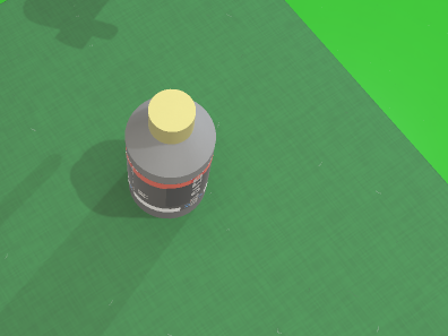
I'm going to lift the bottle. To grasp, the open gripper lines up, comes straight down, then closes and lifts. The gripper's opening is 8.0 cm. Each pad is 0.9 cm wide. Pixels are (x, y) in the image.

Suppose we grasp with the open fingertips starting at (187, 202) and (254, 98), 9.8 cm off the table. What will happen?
The fingers miss it, and close on air.
